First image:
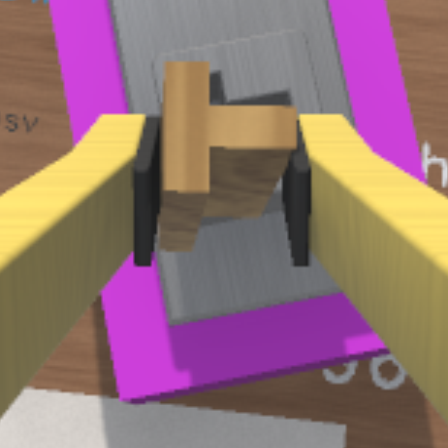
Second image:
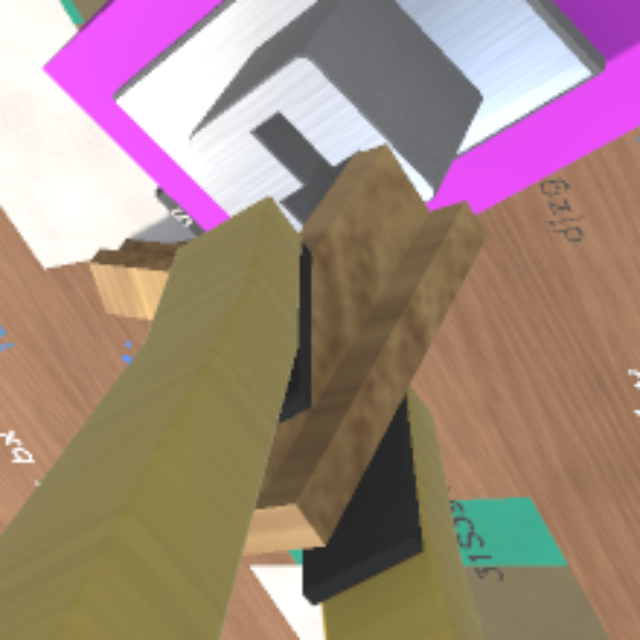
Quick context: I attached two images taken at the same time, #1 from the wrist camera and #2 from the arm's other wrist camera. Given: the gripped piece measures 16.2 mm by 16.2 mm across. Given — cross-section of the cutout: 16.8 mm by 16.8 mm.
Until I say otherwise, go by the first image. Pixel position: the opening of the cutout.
[242, 117]
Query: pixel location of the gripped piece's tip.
[208, 200]
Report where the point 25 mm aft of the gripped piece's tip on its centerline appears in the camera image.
[218, 169]
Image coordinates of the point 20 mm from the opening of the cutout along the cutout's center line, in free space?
[245, 87]
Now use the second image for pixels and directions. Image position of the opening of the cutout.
[308, 166]
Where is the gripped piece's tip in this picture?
[403, 199]
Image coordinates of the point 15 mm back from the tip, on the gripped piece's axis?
[358, 270]
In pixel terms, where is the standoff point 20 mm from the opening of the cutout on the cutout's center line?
[250, 259]
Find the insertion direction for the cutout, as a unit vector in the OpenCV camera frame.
[0.40, -0.55, 0.73]
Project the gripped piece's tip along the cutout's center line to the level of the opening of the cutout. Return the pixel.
[419, 167]
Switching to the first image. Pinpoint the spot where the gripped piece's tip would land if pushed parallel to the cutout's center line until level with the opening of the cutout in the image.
[209, 207]
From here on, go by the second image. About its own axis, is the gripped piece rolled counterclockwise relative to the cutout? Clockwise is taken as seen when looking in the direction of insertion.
No
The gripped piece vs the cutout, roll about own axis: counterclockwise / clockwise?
Clockwise
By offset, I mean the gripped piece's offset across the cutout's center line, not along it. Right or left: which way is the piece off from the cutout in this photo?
It's off to the right.
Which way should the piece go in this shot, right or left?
It should go left.
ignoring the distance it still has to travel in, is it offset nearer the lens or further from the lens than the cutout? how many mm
nearer the lens, 9.9 mm
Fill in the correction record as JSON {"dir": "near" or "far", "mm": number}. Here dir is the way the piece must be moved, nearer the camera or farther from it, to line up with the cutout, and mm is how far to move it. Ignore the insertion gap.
{"dir": "far", "mm": 9.9}
